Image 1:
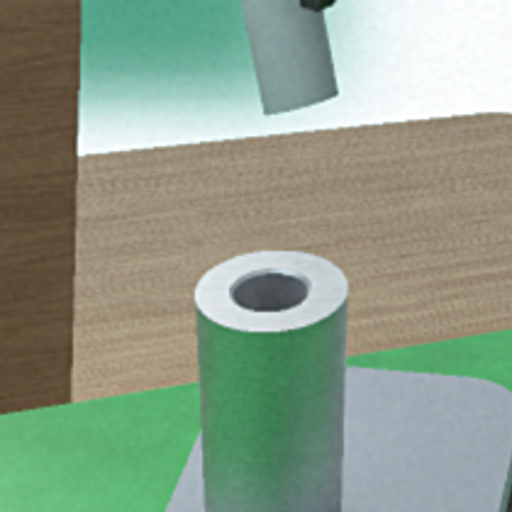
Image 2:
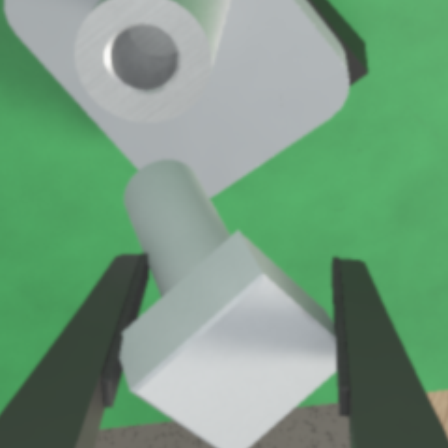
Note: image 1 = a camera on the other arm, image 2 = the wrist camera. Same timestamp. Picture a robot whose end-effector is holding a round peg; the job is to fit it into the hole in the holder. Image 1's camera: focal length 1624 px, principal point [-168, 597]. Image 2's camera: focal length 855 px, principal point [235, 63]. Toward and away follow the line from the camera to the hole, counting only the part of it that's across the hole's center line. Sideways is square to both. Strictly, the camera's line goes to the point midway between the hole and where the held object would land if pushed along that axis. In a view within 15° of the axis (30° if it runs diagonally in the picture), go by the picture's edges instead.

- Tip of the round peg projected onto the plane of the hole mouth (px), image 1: [300, 246]
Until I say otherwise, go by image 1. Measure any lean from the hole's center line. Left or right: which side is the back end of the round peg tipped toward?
Left
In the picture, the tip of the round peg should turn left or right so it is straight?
left
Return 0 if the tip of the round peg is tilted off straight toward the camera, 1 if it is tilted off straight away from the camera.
0
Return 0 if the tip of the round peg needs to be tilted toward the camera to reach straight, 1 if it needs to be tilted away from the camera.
1
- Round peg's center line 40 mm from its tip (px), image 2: [237, 350]
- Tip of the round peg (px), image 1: [301, 104]
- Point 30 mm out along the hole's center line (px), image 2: [112, 121]
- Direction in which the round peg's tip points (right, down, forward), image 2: [-0.33, -0.40, 0.86]
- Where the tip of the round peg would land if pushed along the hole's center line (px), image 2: [183, 121]
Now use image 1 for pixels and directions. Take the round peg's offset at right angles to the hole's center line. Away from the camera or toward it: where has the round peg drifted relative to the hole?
Away from it
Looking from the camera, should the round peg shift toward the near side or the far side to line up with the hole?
Near side
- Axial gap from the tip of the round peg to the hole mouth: 30 mm
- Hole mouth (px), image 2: [142, 59]
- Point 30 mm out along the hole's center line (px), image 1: [269, 145]
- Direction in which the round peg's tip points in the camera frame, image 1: [0.28, 0.91, 0.30]
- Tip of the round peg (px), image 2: [162, 193]
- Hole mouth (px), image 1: [270, 289]
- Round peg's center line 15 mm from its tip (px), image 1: [285, 21]
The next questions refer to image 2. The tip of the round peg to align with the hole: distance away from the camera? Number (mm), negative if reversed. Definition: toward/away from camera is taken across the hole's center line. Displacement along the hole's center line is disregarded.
-10
